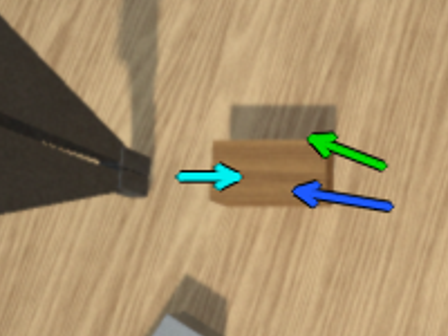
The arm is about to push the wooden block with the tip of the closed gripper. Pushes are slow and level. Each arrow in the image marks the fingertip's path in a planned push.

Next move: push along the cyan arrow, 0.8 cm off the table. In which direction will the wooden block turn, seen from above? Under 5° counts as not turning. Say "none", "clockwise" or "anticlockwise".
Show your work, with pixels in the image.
The push goes from (180, 176) to (236, 176).
In the image, it goes mostly right.
The center of mass is at (275, 174).
The push's line passes through the center of mass.
Pushing right, through the center of mass, slides it with almost no turn.
Answer: none
